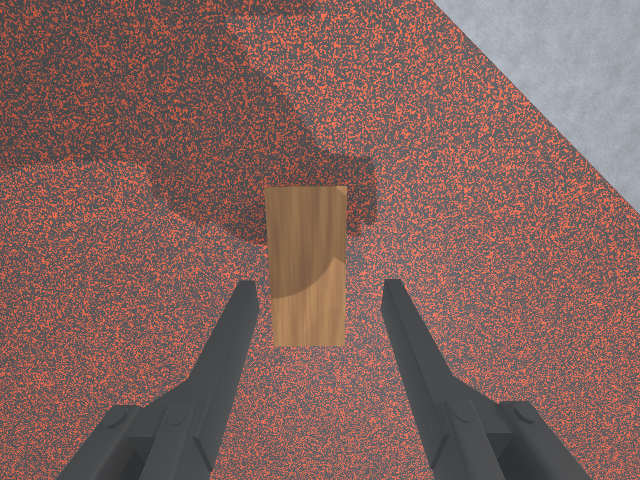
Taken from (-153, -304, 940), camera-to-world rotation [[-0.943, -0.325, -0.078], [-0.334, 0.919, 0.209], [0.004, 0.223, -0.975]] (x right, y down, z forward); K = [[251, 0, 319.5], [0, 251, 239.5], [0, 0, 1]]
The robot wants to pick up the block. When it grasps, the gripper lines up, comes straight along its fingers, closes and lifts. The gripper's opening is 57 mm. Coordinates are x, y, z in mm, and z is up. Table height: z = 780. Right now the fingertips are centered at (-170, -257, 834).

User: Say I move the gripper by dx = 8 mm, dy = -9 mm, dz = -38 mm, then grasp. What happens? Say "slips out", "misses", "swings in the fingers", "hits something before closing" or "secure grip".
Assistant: secure grip
